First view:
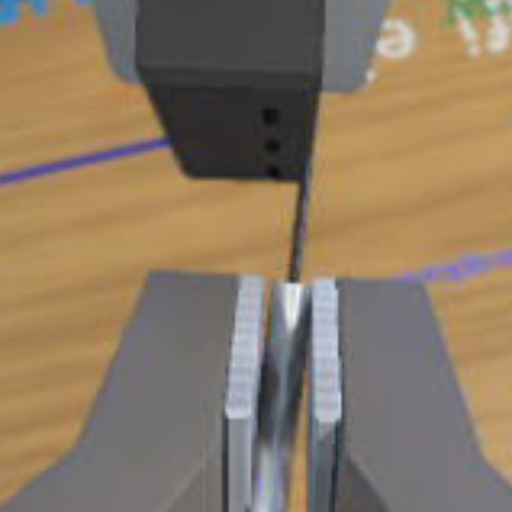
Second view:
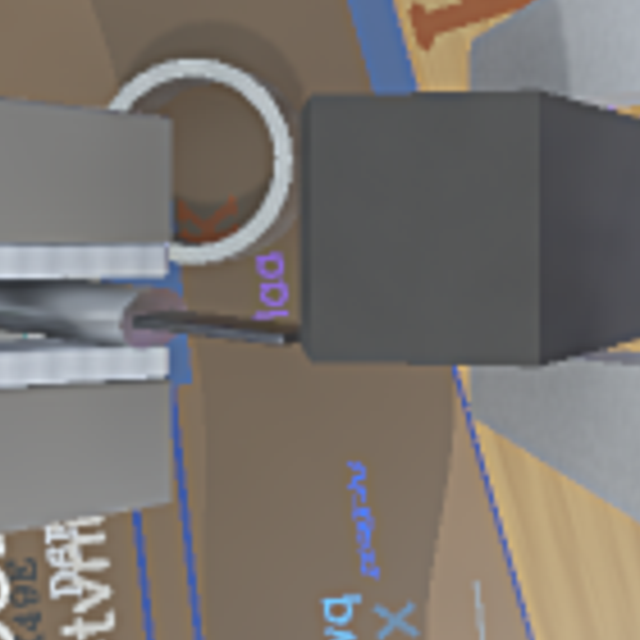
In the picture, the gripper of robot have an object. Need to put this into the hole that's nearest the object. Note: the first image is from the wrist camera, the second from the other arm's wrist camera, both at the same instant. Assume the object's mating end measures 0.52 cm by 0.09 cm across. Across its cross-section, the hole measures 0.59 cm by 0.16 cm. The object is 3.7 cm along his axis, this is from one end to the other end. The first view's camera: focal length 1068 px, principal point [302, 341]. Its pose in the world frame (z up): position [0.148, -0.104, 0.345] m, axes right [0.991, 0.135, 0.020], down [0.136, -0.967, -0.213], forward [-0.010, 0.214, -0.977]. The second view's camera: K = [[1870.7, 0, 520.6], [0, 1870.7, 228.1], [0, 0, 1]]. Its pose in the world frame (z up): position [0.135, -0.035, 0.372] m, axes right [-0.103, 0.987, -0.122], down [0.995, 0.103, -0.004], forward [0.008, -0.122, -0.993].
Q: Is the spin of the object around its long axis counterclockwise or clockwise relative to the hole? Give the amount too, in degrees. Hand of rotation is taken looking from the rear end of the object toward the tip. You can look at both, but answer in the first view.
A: Can't tell exactly from this view: somewhere between 12 degrees clockwise and 16 degrees counterclockwise. A closer look or another angle would help.
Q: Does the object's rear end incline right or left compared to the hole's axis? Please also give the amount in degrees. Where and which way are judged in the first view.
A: Left, 4 degrees
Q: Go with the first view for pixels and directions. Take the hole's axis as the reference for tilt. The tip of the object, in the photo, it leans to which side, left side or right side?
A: right
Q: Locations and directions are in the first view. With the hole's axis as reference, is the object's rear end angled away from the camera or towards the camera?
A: Away
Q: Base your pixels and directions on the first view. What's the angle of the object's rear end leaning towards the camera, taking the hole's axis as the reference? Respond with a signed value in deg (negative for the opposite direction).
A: -9
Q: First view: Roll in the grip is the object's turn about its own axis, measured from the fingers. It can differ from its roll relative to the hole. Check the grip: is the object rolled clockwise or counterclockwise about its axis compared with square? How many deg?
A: Can't tell exactly from this view: somewhere between 22 degrees clockwise and 6 degrees counterclockwise. I'd look again from closer, or from another side.
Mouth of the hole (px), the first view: [271, 116]
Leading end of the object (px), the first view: [307, 157]
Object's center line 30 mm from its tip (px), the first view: [273, 456]
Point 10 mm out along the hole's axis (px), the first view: [267, 217]
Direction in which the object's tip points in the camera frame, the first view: [0.11, -0.99, -0.09]
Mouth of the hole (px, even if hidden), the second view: [352, 282]
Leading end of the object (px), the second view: [301, 336]
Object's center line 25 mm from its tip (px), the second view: [13, 302]
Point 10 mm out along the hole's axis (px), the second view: [217, 281]
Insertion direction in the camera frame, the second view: [0.96, 0.00, -0.27]
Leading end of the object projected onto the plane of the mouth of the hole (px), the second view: [354, 336]
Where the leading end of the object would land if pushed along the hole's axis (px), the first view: [308, 119]
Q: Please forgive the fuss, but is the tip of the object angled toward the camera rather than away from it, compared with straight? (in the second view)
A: Yes
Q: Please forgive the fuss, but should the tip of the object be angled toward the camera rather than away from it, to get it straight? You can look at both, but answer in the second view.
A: No
